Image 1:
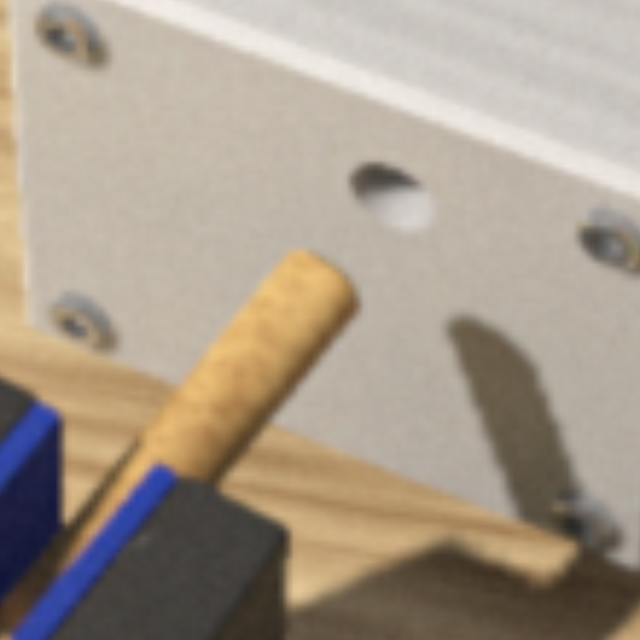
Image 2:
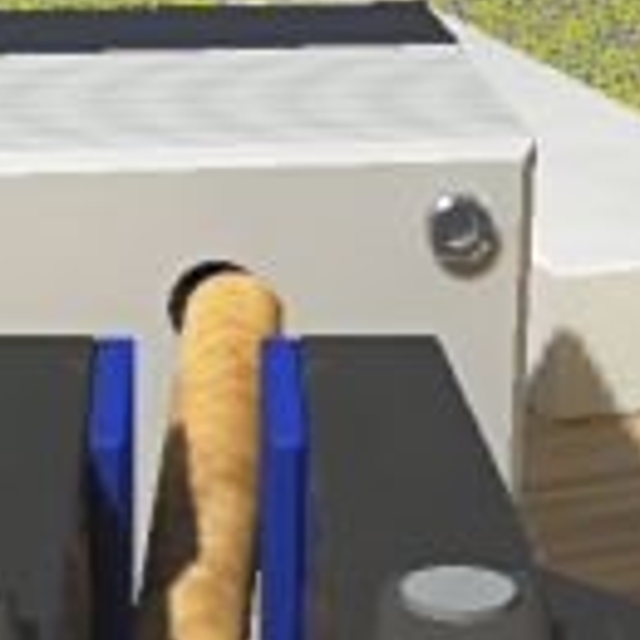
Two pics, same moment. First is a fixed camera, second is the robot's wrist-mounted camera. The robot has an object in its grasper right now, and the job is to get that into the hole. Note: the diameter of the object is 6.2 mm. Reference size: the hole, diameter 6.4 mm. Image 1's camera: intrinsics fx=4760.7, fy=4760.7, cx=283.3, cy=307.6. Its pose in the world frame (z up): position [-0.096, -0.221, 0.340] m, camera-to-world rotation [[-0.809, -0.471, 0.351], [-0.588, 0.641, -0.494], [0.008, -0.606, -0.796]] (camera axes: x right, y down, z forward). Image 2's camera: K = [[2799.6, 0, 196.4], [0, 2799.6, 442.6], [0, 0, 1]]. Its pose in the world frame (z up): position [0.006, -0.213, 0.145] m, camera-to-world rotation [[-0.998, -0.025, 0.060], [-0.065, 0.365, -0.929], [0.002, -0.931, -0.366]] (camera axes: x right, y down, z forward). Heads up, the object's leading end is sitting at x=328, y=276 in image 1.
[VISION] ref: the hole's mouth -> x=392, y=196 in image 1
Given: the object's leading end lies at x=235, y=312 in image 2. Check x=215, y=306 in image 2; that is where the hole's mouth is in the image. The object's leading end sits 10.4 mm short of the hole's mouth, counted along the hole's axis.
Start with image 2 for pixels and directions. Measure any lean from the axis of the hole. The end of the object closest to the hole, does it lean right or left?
It leans right.
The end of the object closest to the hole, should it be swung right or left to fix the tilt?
It should be swung left.
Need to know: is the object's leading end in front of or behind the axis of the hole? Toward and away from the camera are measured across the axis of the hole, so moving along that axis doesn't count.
in front
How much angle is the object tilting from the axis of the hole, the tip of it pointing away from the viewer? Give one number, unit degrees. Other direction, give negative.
-6
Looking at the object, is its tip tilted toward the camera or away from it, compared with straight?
toward
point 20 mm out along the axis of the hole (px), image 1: x=264, y=408
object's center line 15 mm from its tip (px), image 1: x=194, y=442
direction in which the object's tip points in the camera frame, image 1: [0.59, -0.73, 0.35]
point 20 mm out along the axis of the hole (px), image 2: x=254, y=411
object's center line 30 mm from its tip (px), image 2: x=199, y=575
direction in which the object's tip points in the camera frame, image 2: [0.08, -0.51, 0.85]
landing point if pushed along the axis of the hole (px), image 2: x=216, y=262
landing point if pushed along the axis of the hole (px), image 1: x=393, y=168
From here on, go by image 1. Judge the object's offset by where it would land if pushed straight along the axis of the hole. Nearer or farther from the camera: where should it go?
farther
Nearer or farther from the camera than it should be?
nearer
